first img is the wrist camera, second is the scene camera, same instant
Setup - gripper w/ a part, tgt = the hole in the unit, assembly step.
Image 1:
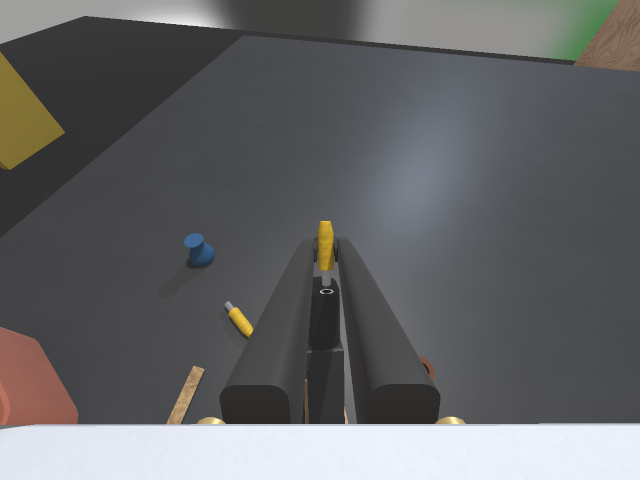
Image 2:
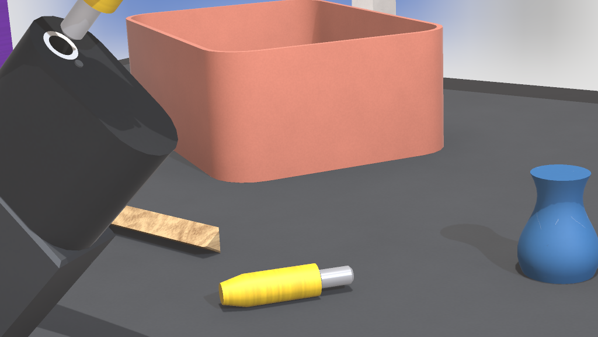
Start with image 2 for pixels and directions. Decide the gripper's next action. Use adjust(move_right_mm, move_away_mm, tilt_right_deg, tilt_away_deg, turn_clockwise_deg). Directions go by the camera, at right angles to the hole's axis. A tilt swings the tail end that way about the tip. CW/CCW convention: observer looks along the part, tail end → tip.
adjust(0.0, 0.0, 0, 0, 0)

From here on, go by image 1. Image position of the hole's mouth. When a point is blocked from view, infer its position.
(326, 291)

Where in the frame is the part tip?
(326, 285)

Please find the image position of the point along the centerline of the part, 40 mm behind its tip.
(325, 221)

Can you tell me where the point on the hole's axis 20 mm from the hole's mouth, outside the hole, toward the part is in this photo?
(326, 260)

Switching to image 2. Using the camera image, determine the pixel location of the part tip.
(69, 33)

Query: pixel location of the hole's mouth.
(60, 45)

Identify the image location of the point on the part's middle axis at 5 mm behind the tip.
(81, 17)

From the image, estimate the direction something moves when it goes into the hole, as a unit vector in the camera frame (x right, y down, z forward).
[-0.61, 0.64, 0.47]

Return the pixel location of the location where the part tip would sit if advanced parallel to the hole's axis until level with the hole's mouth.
(61, 45)

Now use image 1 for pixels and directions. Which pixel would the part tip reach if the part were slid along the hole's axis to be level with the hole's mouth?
(326, 291)

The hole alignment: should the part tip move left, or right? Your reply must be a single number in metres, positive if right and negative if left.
0.000

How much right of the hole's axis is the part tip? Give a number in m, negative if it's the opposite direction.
0.000
